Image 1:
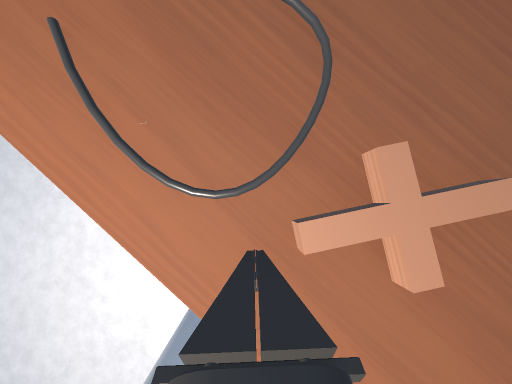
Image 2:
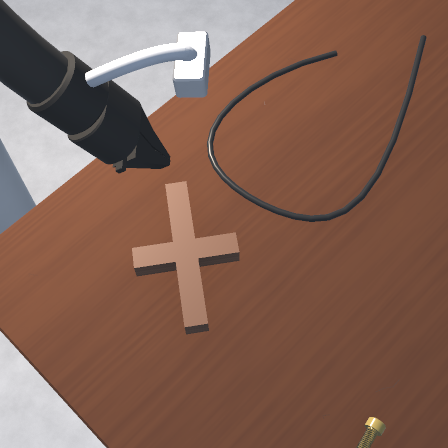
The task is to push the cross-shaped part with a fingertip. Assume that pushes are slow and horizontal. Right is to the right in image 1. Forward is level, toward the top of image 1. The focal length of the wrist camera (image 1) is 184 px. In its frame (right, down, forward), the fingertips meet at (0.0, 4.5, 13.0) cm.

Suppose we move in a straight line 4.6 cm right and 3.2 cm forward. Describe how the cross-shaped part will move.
It slides, and turns clockwise by about 5° (seen from above).
